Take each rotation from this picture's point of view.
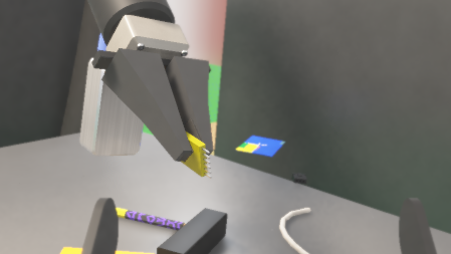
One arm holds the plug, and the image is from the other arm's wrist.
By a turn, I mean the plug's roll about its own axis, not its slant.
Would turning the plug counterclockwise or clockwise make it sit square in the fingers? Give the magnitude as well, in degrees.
21 degrees clockwise
